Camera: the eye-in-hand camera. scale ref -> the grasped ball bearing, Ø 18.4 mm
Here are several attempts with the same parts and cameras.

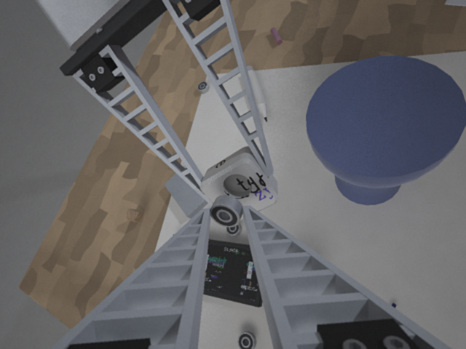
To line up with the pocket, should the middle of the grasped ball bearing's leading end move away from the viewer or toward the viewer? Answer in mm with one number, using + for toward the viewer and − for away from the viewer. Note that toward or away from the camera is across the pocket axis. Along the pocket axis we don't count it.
4
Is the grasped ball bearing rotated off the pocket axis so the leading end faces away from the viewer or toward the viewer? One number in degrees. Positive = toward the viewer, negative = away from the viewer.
10
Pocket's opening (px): (237, 186)

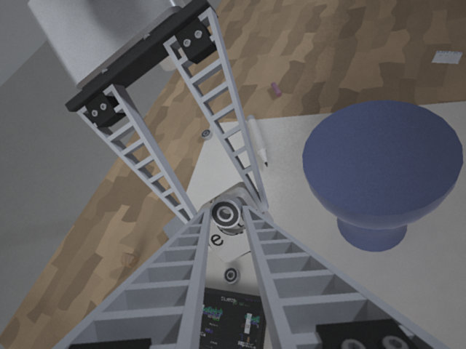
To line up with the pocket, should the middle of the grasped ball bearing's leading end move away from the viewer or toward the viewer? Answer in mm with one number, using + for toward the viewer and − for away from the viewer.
-10
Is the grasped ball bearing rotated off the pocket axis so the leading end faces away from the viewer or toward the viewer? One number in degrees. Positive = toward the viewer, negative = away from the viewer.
-1
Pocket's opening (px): (230, 222)

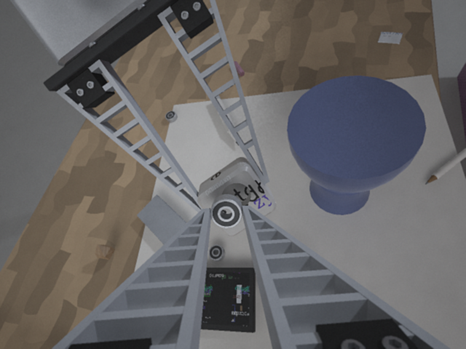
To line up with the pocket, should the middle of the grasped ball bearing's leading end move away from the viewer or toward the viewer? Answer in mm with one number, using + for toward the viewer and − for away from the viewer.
1
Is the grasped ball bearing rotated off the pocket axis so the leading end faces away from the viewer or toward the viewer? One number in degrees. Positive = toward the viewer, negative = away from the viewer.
-6
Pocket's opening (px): (236, 196)

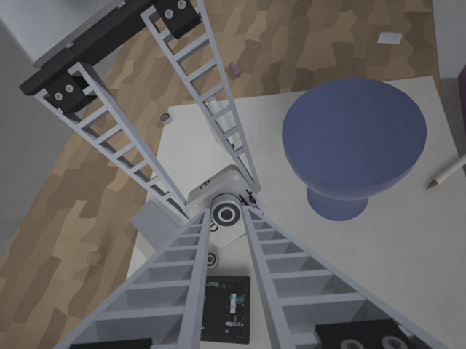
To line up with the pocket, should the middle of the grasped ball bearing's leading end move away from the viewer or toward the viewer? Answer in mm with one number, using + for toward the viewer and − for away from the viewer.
0
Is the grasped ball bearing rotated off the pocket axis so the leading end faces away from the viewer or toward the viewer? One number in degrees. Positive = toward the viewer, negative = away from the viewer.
0
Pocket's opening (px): (226, 206)

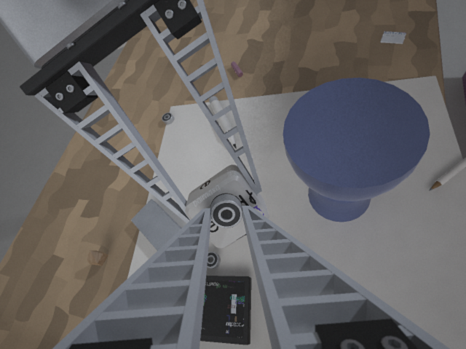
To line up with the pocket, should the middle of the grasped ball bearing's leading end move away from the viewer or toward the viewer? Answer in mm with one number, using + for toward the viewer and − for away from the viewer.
0
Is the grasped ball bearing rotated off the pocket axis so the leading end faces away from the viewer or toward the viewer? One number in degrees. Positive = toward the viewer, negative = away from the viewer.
0
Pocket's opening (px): (226, 207)

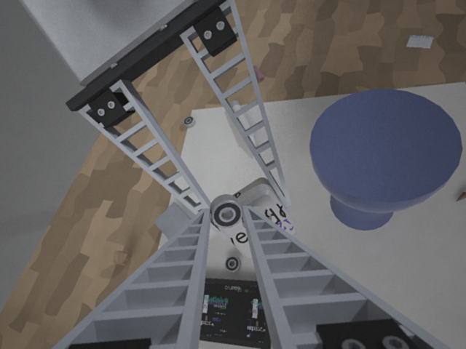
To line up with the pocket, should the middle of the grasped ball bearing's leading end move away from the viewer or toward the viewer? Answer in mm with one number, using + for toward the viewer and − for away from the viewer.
-11
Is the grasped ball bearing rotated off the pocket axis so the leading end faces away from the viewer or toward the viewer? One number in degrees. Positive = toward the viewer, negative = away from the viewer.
1
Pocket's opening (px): (256, 219)
